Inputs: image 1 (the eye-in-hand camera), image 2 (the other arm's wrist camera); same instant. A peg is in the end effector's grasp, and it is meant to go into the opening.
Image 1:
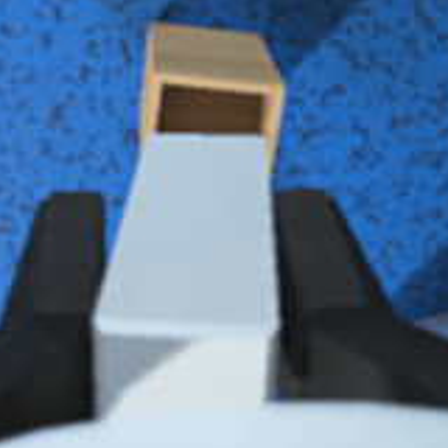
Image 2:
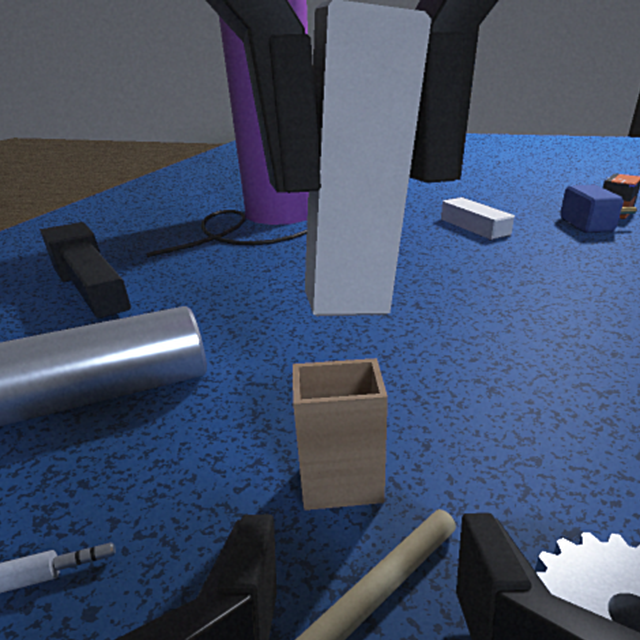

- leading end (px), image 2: [345, 305]
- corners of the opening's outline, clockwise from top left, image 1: [161, 82], [274, 94], [260, 174], [150, 163]
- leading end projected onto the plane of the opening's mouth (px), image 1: [197, 127]
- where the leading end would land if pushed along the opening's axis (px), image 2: [347, 379]

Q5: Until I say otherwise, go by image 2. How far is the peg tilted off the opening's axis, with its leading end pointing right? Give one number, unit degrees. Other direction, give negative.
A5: -6
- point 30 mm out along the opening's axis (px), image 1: [227, 199]
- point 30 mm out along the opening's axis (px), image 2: [333, 268]
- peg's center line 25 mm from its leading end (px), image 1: [198, 244]

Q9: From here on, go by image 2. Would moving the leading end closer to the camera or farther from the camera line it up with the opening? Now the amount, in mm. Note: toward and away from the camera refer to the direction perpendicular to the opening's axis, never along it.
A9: 0.1 mm closer
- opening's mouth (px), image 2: [337, 379]
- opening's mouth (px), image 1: [212, 129]
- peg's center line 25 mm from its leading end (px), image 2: [355, 195]

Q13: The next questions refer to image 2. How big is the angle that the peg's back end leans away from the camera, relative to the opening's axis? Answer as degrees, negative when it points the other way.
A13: 1

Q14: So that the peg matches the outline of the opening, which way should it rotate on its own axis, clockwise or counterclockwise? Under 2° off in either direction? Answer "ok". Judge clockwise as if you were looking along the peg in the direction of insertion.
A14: clockwise

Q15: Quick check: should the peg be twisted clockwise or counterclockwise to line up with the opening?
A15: clockwise
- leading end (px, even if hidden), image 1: [205, 173]
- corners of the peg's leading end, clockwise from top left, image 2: [309, 295], [371, 295], [384, 315], [316, 316]
